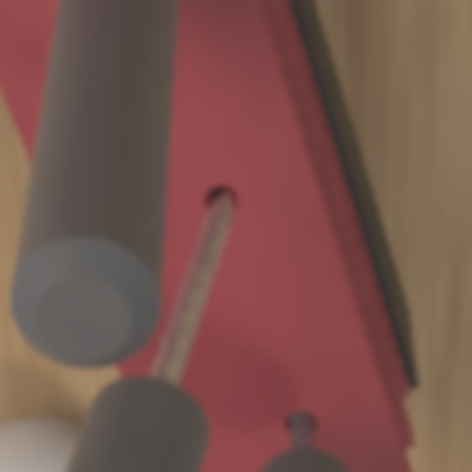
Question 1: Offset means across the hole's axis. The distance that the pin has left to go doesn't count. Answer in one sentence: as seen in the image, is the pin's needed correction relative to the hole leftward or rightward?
Its needed correction is leftward.

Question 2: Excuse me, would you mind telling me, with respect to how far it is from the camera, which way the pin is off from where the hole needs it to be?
Too near the camera

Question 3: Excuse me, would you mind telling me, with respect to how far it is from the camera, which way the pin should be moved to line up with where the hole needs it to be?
Farther from the camera

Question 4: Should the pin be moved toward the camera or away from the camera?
away from the camera

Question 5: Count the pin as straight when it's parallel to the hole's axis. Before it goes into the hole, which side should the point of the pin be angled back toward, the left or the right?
It should be angled back toward the left.

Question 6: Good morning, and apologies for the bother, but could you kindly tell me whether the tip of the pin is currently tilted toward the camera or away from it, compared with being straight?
Toward

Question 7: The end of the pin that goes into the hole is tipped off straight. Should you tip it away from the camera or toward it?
away
